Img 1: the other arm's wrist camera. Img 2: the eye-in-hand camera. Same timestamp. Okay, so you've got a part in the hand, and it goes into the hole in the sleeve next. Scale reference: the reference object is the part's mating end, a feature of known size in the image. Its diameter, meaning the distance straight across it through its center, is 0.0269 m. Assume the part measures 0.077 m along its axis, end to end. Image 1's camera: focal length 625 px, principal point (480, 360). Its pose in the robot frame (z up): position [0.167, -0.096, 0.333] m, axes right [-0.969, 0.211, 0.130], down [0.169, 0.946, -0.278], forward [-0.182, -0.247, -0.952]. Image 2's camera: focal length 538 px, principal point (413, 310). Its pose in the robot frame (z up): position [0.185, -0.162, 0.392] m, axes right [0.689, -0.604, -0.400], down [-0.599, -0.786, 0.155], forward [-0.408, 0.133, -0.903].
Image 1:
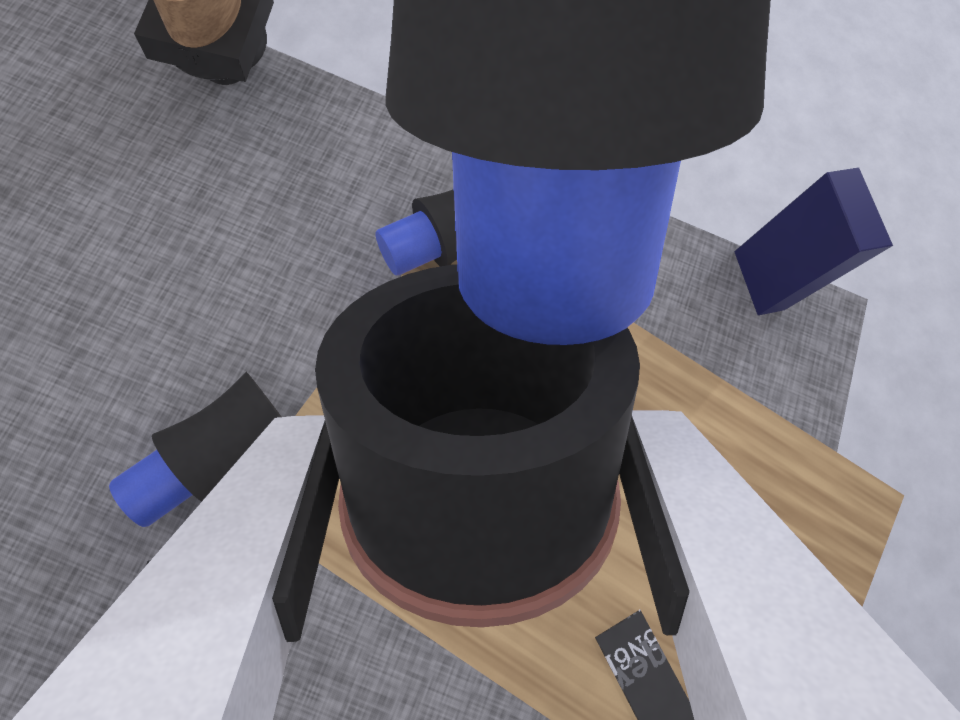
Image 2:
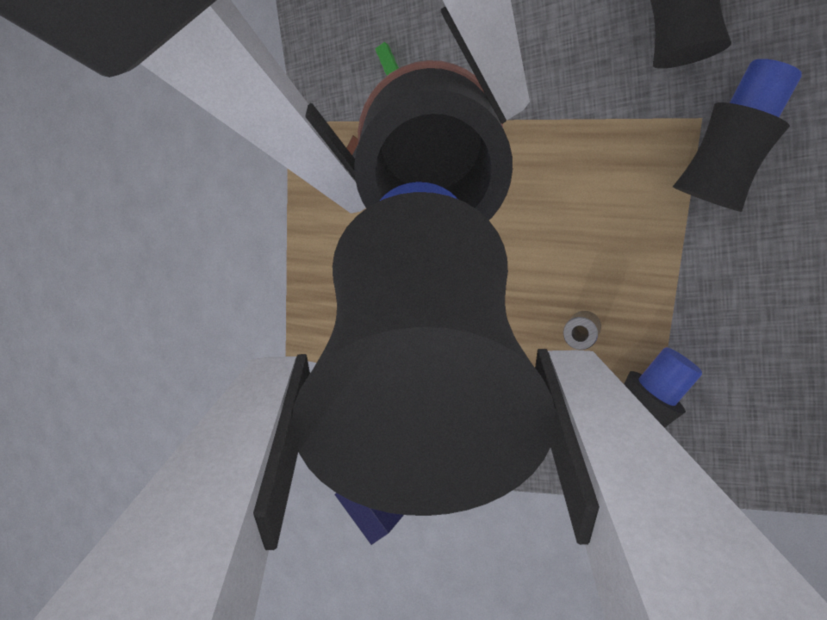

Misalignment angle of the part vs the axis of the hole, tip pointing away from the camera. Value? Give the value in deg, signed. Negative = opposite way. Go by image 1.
+1.0

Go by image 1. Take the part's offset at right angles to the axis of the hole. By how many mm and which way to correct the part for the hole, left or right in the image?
10.1 mm left

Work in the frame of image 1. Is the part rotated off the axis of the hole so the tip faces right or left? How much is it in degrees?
right, 0.4°

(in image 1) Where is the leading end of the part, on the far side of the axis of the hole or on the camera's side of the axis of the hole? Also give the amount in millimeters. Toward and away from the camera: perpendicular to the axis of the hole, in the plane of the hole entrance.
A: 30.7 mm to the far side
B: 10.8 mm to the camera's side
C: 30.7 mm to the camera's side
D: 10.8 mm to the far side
D

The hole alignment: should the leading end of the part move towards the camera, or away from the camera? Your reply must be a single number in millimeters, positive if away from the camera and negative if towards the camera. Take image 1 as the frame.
-10.8
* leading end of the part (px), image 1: (554, 285)
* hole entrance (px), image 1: (477, 348)
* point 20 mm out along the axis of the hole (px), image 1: (475, 209)
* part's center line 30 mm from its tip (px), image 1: (571, 57)
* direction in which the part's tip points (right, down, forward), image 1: [0.02, 0.75, 0.67]
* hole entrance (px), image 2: (433, 173)
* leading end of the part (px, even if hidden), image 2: (419, 227)
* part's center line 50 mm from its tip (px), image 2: (421, 334)
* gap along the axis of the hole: 3.0 mm
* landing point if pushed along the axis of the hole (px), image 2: (418, 222)
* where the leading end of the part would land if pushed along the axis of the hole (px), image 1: (553, 303)

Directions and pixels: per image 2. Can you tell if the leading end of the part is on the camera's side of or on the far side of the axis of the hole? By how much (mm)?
far side, 14.0 mm

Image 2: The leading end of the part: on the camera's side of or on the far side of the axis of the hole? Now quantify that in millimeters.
far side, 14.0 mm
